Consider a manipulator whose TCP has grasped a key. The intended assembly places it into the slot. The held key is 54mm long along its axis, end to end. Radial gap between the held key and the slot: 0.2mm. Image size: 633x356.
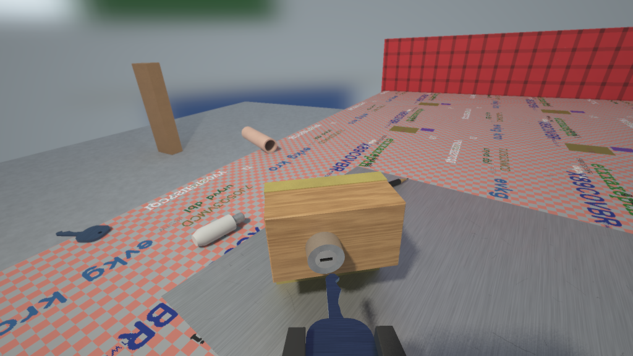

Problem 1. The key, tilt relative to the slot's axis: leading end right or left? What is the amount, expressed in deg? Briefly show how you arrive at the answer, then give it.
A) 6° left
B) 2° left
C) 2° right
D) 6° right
Leading end at x=332, y=274
30 mm back along its center line: x=337, y=324
If it were straight, that would be at x=346, y=328
The difference has a component of 7.2 px left
At about 2.42 px/mm, that's 7.2 / 2.42 = 3.0 mm
Its tail end leans asin(3.0 / 30) = 6° that way, so its leading end points right
=> D
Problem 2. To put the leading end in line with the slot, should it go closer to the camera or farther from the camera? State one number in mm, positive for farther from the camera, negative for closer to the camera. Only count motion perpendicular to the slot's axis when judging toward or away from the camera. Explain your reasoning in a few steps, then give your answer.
Leading end at x=332, y=274, slot at x=326, y=259
Gap along the axis ≈ 17.1 mm
Pushed straight in, it lands at x=326, y=252
Its miss has a component of 6.8 px closer to the camera
Scale that way ≈ 1.33 px/mm
Offset = 6.8 / 1.33 = 5.1 mm
=> 5.1
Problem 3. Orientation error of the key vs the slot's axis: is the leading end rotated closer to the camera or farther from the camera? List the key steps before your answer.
Leading end at x=332, y=274
30 mm back along its center line: x=337, y=324
If it were straight, that would be at x=346, y=328
The difference has a component of 5.8 px closer to the camera
At about 1.56 px/mm, that's 5.8 / 1.56 = 3.7 mm
Its tail end leans asin(3.7 / 30) = 7° that way, so its leading end points farther from the camera
=> farther
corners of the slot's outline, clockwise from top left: x=319, y=258, x=332, y=257, x=332, y=260, x=320, y=261
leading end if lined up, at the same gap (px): x=332, y=282
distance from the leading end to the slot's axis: 5.2 mm
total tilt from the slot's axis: 9°
